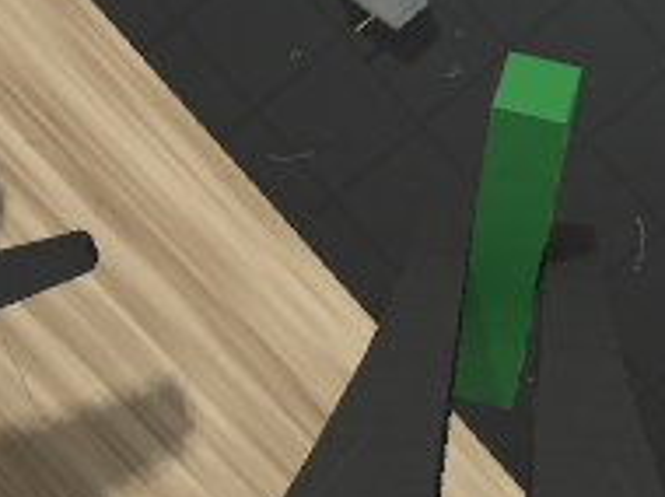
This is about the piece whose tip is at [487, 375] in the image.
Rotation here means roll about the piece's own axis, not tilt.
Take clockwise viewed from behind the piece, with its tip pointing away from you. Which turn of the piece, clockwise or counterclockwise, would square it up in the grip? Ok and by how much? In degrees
8.6° counterclockwise
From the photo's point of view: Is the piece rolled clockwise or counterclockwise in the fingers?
Clockwise
